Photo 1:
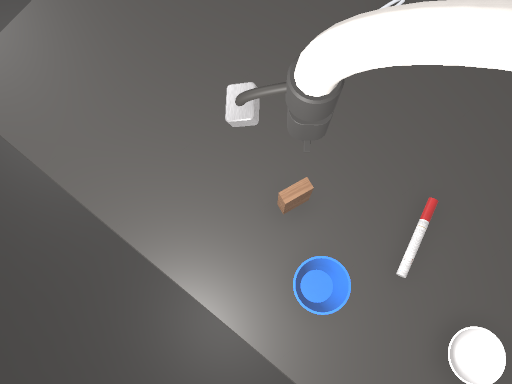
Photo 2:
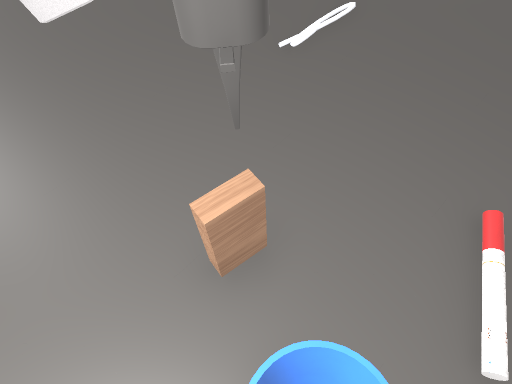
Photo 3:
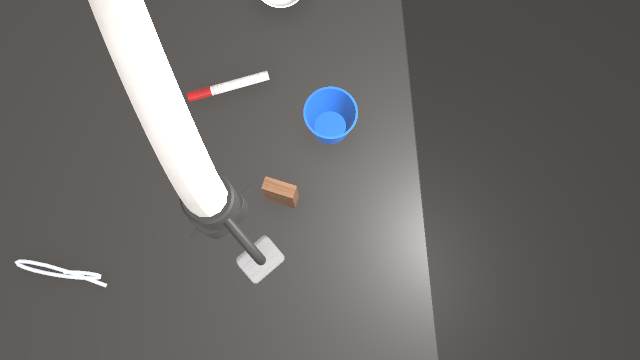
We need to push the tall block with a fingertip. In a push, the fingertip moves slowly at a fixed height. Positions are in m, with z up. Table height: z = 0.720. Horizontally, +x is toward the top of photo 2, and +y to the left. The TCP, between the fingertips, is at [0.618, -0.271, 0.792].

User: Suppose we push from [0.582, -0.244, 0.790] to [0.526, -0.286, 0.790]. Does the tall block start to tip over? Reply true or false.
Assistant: true
